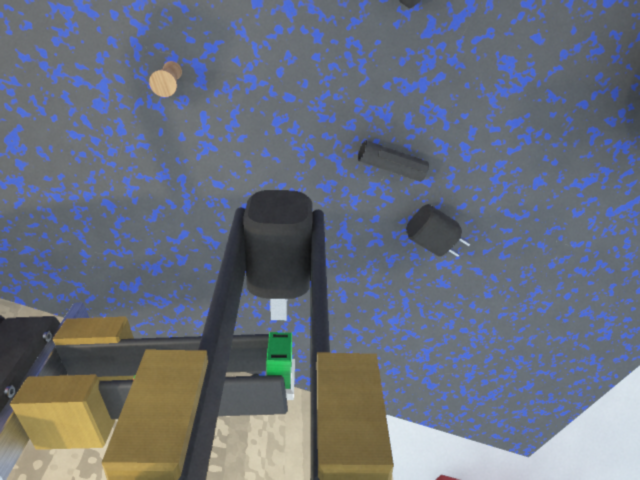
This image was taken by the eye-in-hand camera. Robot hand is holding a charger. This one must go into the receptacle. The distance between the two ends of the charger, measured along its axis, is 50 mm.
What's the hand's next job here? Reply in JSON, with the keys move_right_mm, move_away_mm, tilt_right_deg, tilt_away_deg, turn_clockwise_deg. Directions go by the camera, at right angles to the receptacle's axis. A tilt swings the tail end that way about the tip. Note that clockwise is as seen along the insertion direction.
{"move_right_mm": 0.0, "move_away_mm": 0.0, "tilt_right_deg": 0, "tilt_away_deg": 0, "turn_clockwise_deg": 0}
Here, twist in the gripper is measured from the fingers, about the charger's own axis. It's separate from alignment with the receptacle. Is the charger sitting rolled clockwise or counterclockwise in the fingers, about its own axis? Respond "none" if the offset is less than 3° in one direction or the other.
none
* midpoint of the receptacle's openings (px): (279, 345)
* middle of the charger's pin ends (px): (279, 309)
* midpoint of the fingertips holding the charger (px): (280, 232)
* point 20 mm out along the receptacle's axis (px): (279, 311)
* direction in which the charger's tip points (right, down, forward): [-0.04, 0.85, 0.53]
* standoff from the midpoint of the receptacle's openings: 21 mm
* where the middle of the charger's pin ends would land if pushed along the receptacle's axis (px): (279, 345)
